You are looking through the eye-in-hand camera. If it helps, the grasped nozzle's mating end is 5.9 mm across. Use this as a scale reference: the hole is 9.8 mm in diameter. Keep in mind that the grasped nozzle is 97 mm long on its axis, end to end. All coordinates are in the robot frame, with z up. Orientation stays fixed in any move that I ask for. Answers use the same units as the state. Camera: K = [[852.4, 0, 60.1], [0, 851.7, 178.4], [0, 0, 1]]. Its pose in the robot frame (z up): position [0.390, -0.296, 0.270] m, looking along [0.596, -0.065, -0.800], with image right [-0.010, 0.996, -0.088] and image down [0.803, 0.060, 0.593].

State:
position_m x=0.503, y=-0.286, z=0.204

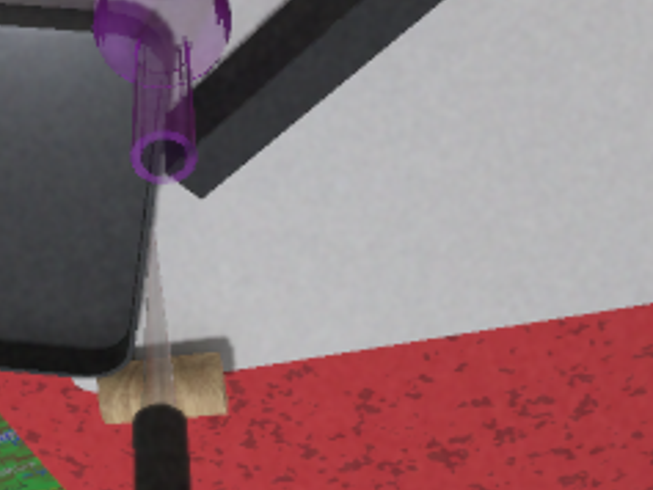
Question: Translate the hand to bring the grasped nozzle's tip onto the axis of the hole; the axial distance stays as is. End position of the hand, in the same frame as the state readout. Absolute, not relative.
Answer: x=0.493, y=-0.284, z=0.204
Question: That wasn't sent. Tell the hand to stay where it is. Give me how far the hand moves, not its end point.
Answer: x=0.000, y=0.000, z=0.000
